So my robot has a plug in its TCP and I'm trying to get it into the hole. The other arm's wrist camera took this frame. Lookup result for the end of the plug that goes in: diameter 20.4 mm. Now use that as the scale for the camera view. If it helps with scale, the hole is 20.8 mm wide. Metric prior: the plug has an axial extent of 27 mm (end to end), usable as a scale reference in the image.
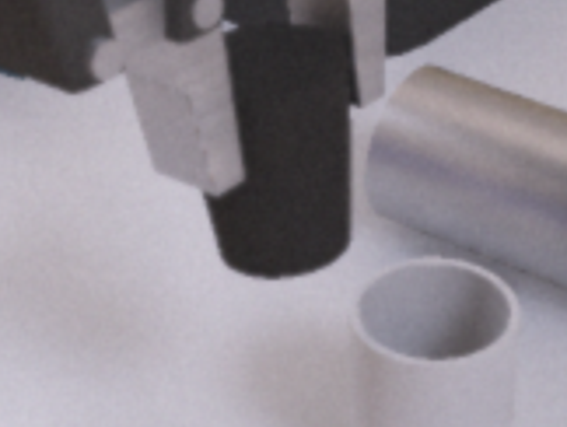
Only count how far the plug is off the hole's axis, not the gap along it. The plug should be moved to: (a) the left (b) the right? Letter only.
b
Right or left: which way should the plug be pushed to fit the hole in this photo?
It should be pushed to the right.
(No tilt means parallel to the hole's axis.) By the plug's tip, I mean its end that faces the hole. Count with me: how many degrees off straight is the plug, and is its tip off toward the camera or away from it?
6 degrees, toward the camera.
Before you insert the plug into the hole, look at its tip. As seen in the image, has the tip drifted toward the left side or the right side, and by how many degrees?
The right side, 5 degrees
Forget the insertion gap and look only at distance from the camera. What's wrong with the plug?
Too close to the camera.
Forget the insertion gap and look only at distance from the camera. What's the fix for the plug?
Move it away from the camera.
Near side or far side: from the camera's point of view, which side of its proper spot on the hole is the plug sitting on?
Near side
